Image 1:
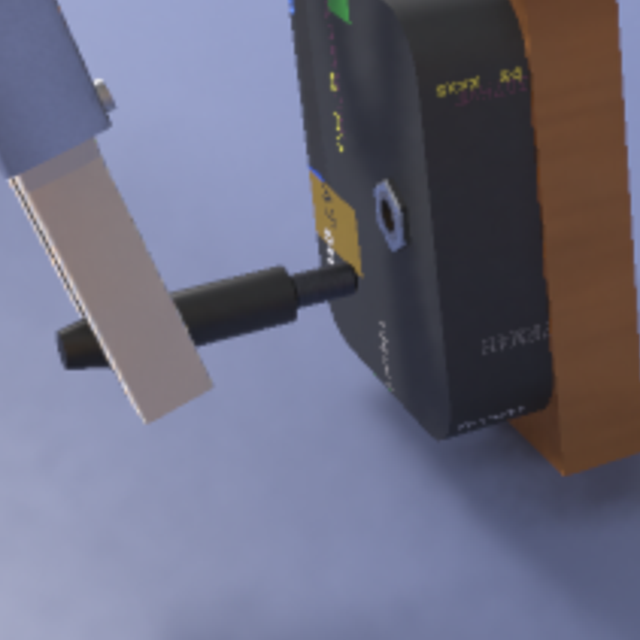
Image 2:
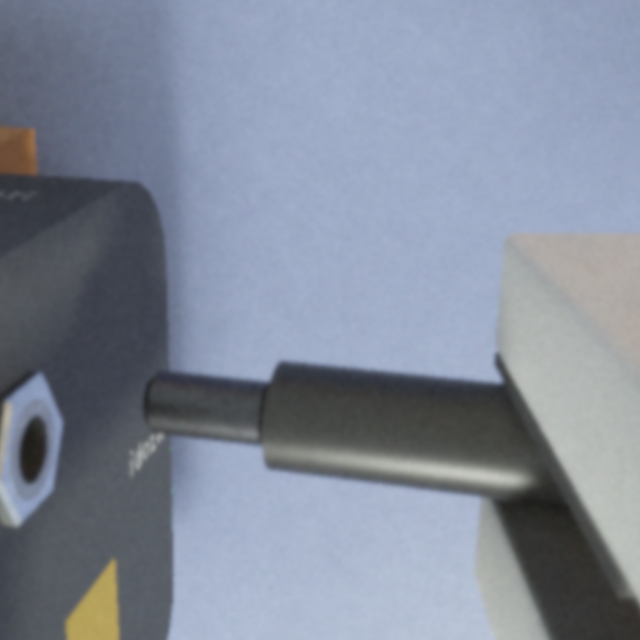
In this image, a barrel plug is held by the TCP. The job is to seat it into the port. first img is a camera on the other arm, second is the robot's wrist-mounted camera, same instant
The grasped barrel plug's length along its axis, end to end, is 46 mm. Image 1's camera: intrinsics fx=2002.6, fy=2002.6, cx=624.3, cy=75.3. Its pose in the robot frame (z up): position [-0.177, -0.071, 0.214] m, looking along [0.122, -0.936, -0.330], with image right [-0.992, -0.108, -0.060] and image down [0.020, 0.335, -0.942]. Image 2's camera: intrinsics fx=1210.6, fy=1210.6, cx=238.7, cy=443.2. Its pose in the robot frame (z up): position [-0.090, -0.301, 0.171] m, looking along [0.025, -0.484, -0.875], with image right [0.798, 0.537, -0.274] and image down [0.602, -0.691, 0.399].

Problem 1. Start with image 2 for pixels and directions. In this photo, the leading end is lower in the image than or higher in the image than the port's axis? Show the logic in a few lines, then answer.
Leading end at (150, 400), port at (33, 449)
Gap along the axis ≈ 7.3 mm
Pushed straight in, it lands at (70, 391)
Its miss has a component of 62.0 px up in the image
Scale that way ≈ 12.0 px/mm
Offset = 62.0 / 12.0 = 5.2 mm
So: Higher

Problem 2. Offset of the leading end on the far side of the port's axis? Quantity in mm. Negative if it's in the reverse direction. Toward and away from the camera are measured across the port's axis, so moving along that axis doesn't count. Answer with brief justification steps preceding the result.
Image 2: leading end at (150, 400), port at (33, 449)
Image 1: leading end at (354, 276), port at (387, 215)
Let g be the gap along the axis, d the offset away from image 2's camera, and s the offset downward in image 2
s ≈ -5.2 mm
In image 2 it looks 9.2 mm out along the axis: 0.91 g + 0.41 d + 0.01 s = 9.2
In image 1 it looks 8.1 mm across the axis (down is positive): 0.65 d - 0.76 s = 8.1
Solving: g = 7.3 mm, d = 6.4 mm
So: 6.4

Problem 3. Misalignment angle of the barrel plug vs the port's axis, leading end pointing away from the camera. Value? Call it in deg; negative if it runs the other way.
1

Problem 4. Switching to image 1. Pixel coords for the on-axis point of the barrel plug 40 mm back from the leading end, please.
(102, 340)

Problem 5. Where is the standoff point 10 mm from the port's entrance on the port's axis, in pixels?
(328, 230)

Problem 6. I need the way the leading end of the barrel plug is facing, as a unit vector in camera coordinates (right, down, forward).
[0.88, -0.19, 0.42]

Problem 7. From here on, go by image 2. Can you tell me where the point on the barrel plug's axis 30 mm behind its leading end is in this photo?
(512, 442)

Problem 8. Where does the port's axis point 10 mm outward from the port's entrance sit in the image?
(149, 464)

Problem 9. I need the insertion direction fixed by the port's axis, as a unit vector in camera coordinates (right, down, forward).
[-0.96, -0.11, 0.25]

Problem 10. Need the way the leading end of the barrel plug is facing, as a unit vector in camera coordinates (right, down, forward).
[-0.96, -0.12, 0.26]

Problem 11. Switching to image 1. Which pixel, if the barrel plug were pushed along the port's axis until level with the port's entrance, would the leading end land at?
(396, 265)
